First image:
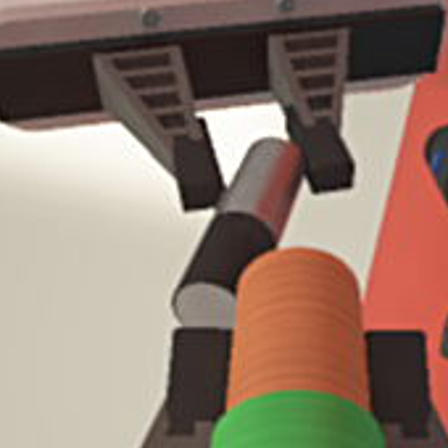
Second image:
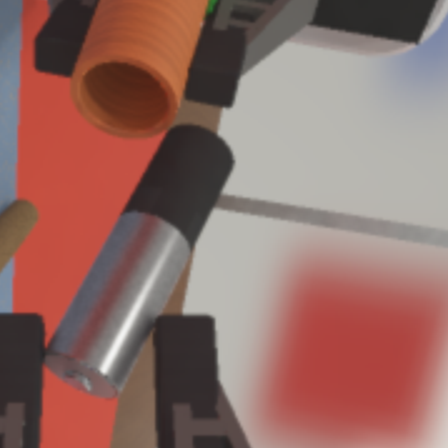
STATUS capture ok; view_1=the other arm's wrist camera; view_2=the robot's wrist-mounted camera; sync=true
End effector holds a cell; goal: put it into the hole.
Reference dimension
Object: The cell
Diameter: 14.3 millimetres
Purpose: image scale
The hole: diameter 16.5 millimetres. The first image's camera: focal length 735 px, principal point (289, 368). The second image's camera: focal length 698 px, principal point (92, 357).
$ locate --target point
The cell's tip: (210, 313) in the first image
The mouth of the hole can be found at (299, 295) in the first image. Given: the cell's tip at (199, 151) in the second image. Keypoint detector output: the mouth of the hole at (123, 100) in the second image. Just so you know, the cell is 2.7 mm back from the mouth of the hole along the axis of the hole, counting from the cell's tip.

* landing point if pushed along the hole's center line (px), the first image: (208, 323)
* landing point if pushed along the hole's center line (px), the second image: (201, 140)
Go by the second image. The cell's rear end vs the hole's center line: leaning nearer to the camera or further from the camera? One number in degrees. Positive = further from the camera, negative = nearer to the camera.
2
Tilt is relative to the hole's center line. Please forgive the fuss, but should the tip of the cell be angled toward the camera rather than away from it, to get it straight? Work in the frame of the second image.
No
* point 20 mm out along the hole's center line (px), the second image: (95, 187)
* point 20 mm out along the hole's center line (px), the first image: (300, 223)
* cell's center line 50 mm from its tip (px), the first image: (274, 165)
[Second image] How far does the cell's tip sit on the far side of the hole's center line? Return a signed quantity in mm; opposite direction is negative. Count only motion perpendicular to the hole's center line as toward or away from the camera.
4.6
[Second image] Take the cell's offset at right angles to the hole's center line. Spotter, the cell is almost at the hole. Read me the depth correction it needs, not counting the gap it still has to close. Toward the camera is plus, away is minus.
+4.6 mm
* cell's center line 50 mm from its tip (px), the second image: (79, 377)
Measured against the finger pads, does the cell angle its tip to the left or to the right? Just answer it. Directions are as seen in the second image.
right
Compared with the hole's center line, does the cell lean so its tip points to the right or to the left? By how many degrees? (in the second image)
right, 11°
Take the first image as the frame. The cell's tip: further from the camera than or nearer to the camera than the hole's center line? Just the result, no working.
further
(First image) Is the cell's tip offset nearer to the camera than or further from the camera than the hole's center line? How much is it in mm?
further, 7.8 mm
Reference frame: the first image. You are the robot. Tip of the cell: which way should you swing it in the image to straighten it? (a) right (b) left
a
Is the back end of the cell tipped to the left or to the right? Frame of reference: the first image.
right
